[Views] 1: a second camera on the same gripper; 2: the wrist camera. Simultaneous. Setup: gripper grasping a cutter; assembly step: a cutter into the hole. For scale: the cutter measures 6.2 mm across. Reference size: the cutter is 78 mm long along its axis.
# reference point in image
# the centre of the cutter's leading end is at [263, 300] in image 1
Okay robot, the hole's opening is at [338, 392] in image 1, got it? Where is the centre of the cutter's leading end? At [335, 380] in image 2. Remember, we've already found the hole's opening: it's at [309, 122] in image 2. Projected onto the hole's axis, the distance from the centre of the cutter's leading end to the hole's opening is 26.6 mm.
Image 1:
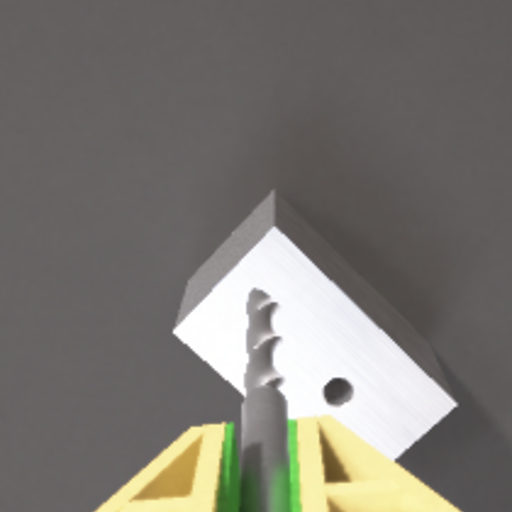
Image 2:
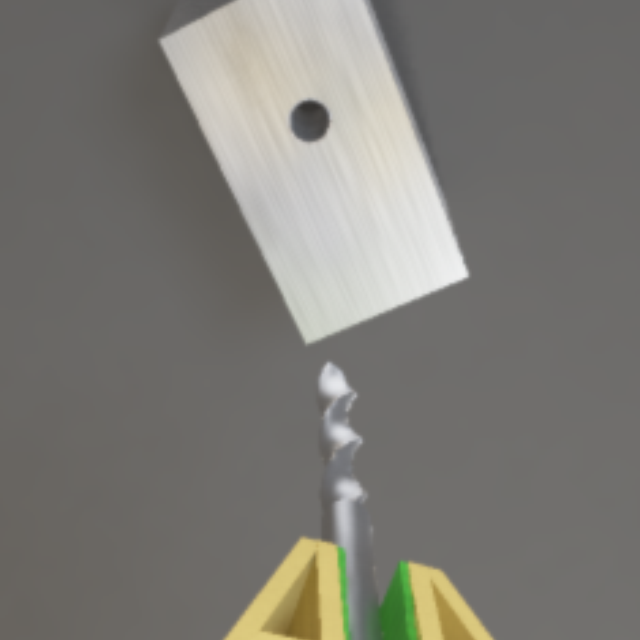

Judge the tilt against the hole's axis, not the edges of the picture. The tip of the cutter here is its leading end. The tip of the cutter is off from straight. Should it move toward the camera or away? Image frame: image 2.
toward
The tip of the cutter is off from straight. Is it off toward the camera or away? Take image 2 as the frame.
away
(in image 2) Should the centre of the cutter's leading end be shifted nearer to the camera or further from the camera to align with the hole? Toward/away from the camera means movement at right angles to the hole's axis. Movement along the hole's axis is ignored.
Nearer
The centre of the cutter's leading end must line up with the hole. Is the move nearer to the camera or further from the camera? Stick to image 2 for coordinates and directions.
Nearer
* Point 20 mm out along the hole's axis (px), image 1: [344, 431]
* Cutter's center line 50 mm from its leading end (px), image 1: [266, 428]
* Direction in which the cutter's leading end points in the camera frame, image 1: [-0.01, -0.49, 0.87]
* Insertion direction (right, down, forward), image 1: [0.00, -0.45, 0.89]
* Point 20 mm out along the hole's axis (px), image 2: [310, 158]
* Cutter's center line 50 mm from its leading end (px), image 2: [347, 547]
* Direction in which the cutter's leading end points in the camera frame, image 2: [0.02, -0.56, 0.83]
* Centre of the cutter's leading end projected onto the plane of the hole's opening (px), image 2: [332, 312]
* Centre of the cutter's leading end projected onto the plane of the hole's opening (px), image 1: [264, 262]
